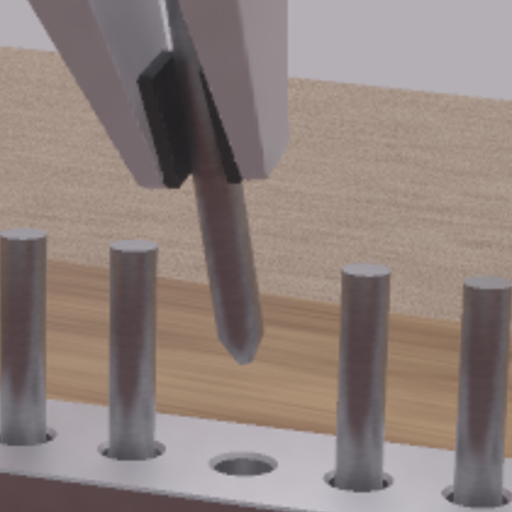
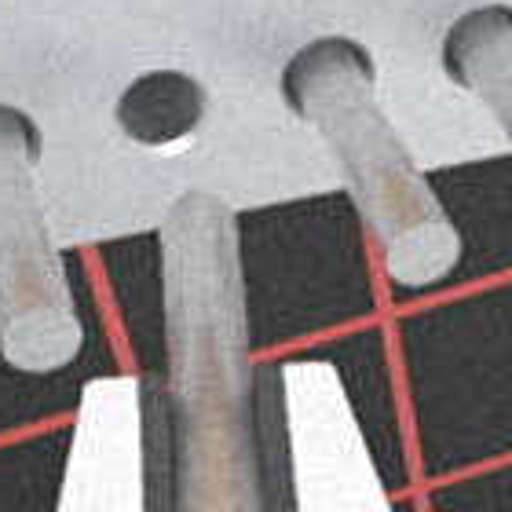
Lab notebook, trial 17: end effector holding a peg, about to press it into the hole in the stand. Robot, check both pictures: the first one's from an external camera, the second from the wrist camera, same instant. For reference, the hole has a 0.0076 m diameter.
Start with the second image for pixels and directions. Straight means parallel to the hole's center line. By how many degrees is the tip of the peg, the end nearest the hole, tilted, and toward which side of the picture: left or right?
10° to the right
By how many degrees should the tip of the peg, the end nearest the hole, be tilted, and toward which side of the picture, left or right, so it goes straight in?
10° to the left
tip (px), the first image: (245, 362)
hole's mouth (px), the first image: (243, 463)
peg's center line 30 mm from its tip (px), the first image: (209, 128)
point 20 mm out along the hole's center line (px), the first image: (247, 312)
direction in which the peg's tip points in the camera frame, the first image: [0.14, 0.98, 0.16]
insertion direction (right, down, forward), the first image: [-0.03, 0.98, 0.21]
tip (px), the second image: (196, 197)
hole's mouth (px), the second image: (162, 113)
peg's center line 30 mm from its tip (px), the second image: (215, 446)
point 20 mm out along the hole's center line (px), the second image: (215, 243)
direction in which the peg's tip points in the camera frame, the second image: [-0.12, -0.66, 0.74]
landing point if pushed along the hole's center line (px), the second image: (162, 113)
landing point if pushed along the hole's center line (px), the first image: (243, 463)
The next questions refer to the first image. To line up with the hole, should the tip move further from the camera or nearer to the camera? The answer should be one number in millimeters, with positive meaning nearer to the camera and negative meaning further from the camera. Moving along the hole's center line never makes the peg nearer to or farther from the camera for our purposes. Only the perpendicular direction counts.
0
